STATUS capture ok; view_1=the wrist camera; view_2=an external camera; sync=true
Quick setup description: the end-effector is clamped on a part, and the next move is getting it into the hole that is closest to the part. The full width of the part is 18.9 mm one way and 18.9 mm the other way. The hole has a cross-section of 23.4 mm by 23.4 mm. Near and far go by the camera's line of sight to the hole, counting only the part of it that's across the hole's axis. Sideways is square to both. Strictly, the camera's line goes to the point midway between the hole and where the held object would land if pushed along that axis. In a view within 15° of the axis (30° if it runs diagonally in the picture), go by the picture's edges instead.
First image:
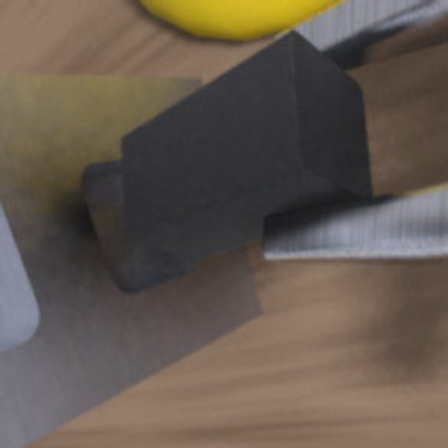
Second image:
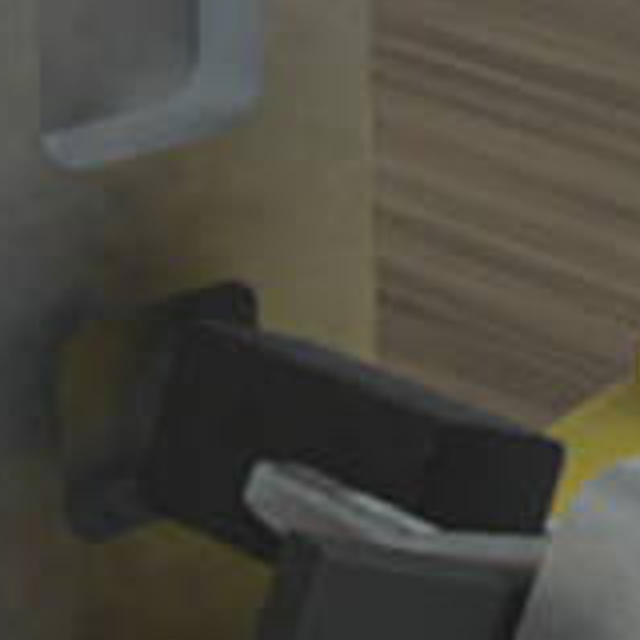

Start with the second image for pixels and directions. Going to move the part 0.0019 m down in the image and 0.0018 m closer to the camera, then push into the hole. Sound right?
Not yet. Swing the part's tail end 3 degrees down in the image and 4 degrees closer to the camera, pivoting on its tip. Twist it 24 degrees counterclockwise, as seen from its tail end. Then make that move, and push it straight in.
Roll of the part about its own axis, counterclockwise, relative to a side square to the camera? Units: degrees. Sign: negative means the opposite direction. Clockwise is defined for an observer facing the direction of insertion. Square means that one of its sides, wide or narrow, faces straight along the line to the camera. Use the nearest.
10
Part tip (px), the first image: (165, 200)
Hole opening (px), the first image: (145, 222)
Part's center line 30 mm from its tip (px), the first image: (303, 136)
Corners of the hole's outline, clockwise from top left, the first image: (74, 165), (168, 153), (201, 268), (118, 299)
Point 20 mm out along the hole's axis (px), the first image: (225, 198)
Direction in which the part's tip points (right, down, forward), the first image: [-0.76, 0.13, 0.64]
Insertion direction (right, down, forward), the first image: [-0.78, 0.05, 0.62]
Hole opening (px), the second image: (163, 410)
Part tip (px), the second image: (226, 421)
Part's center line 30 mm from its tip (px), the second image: (437, 512)
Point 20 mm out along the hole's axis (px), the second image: (283, 474)
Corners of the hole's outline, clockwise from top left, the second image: (57, 328), (257, 271), (262, 487), (66, 552)
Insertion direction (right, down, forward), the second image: [-0.66, -0.22, 0.72]
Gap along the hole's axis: 0.0072 m
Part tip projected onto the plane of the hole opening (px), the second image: (184, 399)
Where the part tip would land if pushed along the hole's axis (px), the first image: (139, 209)
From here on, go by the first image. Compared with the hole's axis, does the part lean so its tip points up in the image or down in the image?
Down
